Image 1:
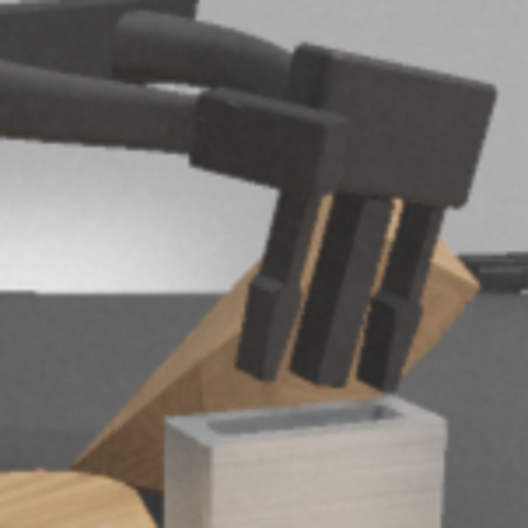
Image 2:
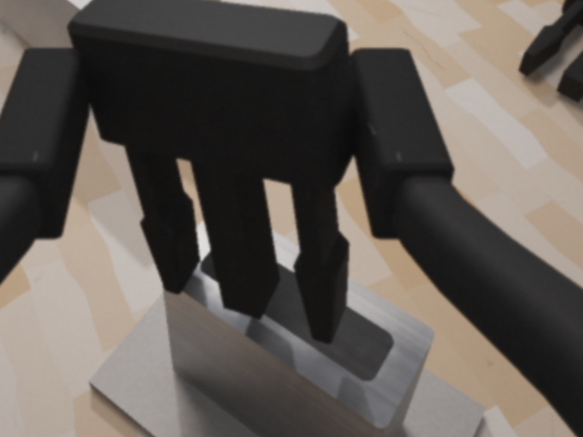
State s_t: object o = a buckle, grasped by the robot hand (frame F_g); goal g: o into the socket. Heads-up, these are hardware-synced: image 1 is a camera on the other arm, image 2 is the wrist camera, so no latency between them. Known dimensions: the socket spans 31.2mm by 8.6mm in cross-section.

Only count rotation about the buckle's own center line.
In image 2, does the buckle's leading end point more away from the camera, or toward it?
Away

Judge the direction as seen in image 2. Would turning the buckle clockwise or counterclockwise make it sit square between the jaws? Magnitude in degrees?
27° counterclockwise

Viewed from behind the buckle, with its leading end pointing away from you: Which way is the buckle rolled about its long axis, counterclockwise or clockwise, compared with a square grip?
Clockwise

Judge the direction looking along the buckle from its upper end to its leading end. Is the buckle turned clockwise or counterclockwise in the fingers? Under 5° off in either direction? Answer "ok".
Clockwise

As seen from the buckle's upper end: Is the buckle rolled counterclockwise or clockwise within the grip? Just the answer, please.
Clockwise
